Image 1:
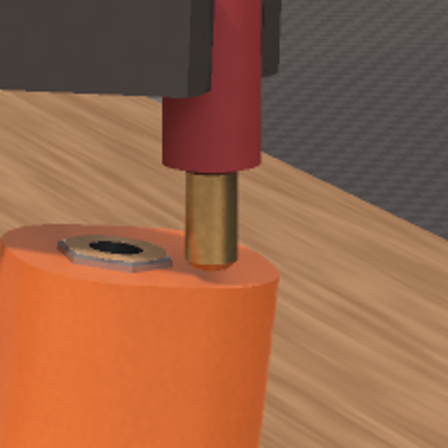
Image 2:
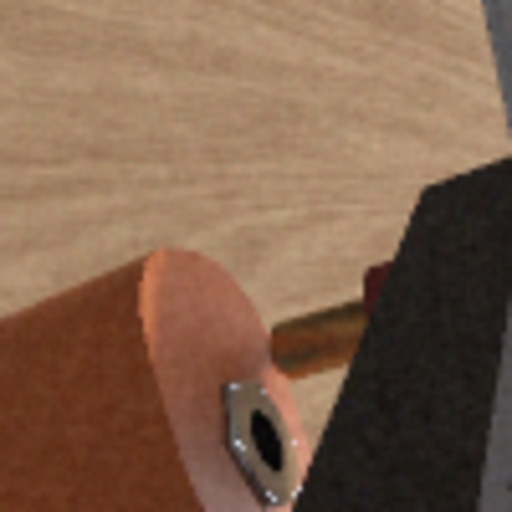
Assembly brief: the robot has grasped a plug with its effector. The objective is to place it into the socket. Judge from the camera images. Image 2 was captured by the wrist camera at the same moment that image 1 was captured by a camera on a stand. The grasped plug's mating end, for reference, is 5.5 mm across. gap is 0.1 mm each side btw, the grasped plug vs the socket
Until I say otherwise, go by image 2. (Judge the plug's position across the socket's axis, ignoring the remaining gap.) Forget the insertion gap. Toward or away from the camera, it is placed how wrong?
Too far away from the camera
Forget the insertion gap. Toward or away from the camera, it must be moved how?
Toward the camera
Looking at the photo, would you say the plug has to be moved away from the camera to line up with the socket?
No
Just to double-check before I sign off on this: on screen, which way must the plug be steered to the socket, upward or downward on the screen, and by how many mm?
Downward, 7 mm
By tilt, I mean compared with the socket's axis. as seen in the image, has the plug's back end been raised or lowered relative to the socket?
it's been lowered.
